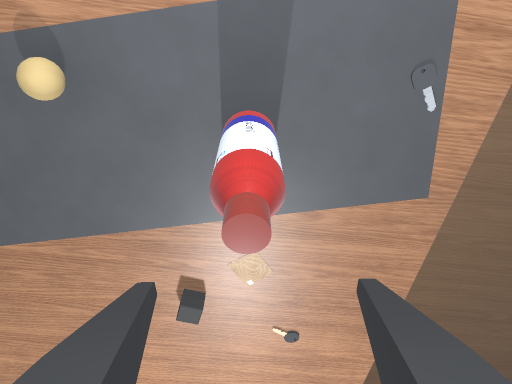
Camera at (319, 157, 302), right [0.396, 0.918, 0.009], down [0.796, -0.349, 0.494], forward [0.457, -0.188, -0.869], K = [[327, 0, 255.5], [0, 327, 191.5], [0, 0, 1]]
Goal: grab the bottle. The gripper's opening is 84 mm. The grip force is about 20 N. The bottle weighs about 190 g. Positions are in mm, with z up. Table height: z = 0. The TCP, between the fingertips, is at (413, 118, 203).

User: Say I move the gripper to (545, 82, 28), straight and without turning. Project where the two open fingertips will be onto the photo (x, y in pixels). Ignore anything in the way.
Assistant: (233, 257) and (310, 256)

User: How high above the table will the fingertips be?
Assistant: 28 mm

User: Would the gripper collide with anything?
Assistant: Yes.
